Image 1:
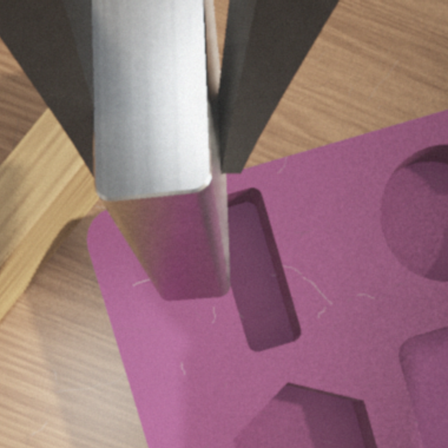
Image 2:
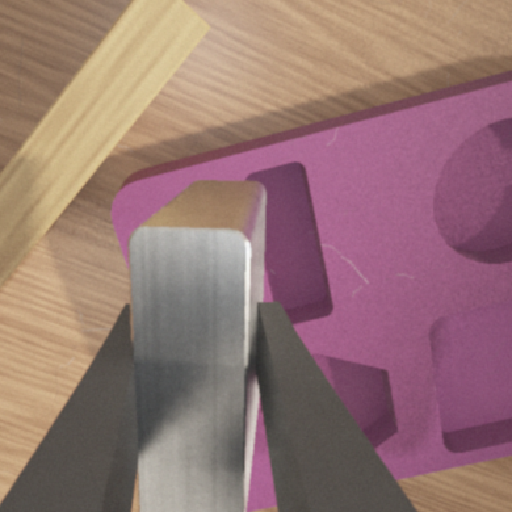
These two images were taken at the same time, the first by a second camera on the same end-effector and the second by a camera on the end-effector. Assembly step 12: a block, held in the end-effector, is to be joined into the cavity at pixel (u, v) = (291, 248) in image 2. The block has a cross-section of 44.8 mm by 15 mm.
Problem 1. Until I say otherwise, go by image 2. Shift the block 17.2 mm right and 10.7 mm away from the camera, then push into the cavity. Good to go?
No. Swing the block's tail end 7° right and 8° away from the camera, pivoting on its leading end. Twist it 14° counterclockwise, as seen from its tail end. Then make that move, and guide it straight in.
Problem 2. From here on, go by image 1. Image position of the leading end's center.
(191, 195)
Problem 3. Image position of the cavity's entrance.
(255, 270)
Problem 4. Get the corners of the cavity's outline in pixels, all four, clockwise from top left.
(205, 200), (259, 184), (303, 338), (250, 354)
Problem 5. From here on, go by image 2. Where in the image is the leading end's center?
(225, 290)
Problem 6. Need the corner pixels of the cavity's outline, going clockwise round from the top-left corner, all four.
(242, 175), (303, 159), (335, 314), (279, 328)
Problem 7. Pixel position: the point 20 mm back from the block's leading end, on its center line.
(212, 329)
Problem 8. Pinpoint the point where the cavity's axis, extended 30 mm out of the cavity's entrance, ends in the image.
(311, 294)
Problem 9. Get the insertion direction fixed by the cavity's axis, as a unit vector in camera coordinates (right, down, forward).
[-0.02, -0.37, 0.93]
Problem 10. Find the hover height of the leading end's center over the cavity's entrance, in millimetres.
39.2
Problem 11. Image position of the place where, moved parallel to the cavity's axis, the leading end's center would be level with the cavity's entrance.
(219, 230)
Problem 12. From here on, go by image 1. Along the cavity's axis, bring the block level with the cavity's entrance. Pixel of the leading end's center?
(187, 253)
